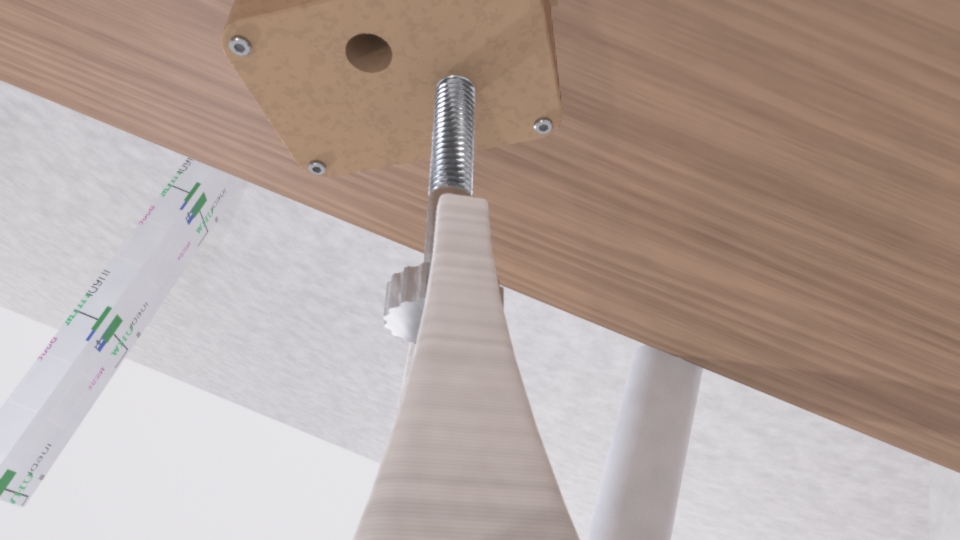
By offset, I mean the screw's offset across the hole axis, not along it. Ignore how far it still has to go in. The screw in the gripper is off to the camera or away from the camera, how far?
Away from the camera, 7 mm.
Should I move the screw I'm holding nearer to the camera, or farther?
I should move it nearer.
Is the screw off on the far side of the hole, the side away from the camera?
Yes
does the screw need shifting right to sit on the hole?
no
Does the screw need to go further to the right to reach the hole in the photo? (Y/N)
N
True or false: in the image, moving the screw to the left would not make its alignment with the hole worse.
True
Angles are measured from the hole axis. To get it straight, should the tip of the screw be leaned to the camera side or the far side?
Lean it 5.9° to the far side.
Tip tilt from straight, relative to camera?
5.9° toward the camera.
